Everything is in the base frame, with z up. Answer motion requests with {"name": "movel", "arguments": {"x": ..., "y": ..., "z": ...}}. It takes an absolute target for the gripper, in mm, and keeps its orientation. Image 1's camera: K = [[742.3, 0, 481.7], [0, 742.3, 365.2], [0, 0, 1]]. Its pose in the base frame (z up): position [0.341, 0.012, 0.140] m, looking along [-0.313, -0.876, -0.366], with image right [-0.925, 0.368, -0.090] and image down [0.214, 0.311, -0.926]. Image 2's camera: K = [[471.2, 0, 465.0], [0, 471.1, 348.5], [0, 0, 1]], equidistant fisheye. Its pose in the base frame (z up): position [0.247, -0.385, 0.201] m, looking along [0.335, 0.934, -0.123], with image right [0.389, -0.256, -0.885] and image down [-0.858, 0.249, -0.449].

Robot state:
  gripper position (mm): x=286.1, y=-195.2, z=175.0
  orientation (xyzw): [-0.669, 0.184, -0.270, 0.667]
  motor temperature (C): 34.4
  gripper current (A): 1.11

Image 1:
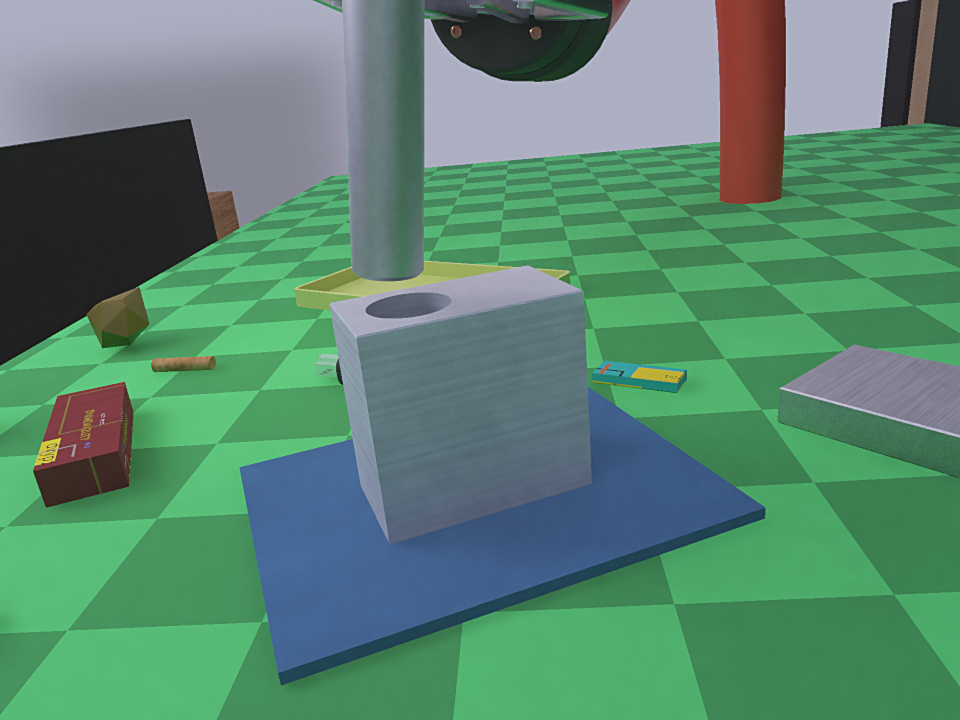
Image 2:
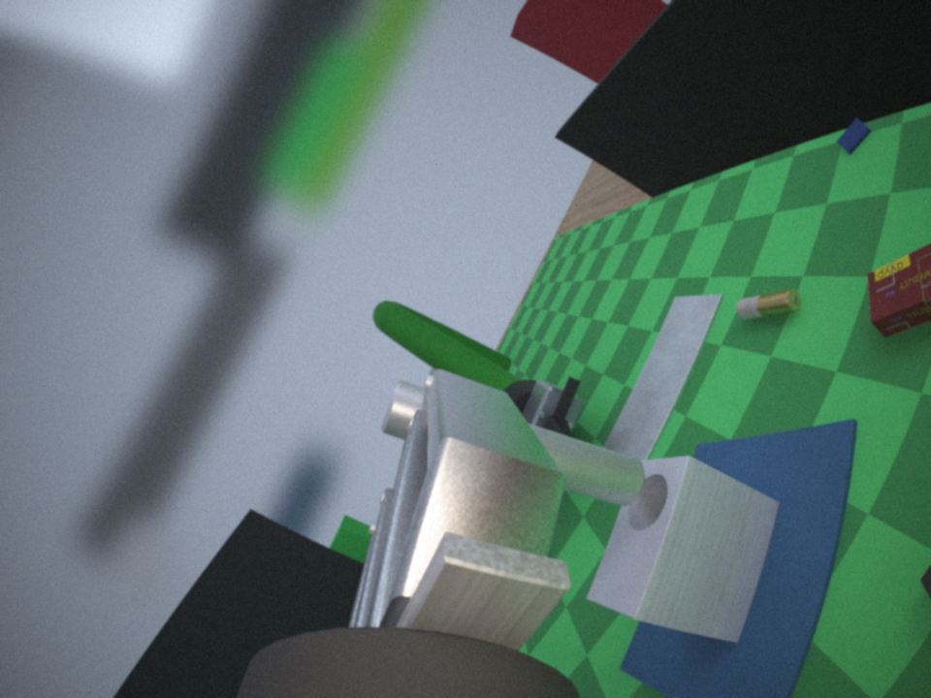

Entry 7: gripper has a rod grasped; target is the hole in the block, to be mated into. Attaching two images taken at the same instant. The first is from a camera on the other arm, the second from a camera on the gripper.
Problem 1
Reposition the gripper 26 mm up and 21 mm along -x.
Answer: {"name": "movel", "arguments": {"x": 265.1, "y": -195.2, "z": 201.0}}
